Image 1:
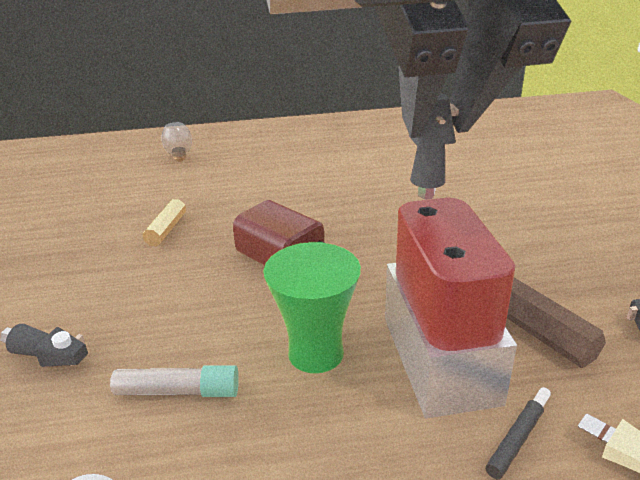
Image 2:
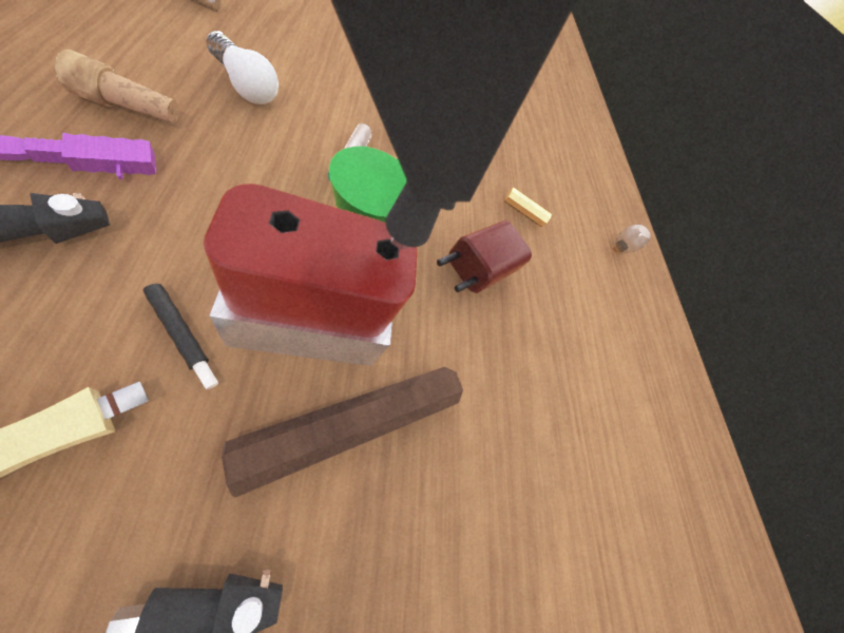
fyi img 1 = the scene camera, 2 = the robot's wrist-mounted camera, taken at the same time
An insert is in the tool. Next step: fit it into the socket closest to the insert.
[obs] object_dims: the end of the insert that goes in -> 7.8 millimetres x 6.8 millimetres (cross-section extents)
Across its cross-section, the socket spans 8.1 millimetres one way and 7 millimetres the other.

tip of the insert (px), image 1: (426, 195)
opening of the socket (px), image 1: (427, 211)
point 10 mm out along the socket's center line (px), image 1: (429, 190)
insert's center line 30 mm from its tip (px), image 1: (432, 129)
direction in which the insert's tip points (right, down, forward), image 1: [0.01, 0.84, 0.54]
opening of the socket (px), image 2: (387, 249)
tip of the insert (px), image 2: (401, 240)
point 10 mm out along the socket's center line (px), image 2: (396, 231)
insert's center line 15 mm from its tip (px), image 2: (416, 209)
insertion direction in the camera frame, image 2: [-0.39, 0.40, 0.83]
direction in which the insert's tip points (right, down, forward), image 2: [-0.36, 0.39, 0.84]
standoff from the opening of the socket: 6.2 mm
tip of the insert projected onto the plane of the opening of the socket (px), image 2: (395, 251)
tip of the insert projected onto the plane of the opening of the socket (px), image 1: (425, 208)

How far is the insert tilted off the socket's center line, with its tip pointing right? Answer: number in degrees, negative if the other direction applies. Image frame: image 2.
1

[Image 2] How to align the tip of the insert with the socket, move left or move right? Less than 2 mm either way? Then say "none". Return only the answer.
left

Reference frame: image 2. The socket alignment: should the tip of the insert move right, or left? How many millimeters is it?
left, 2.7 mm

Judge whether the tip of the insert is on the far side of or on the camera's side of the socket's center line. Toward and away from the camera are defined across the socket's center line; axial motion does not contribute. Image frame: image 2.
far side

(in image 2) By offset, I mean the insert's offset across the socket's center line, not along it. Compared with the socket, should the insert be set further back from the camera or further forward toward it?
Further forward

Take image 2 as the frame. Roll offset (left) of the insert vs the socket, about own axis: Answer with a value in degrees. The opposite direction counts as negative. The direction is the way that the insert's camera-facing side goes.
-2

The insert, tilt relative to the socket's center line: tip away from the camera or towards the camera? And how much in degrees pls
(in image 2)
away, 2 degrees
